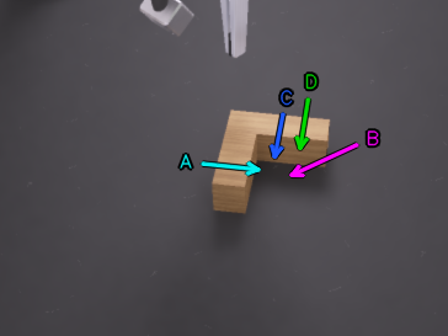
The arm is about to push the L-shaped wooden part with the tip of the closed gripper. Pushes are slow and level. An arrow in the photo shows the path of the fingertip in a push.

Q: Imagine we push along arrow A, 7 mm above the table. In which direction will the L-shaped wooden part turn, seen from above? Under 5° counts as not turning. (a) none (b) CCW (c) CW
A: b

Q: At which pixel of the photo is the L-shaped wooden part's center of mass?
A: (260, 152)

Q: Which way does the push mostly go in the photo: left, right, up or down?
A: right

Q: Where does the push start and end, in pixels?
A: From (203, 163) to (258, 169)
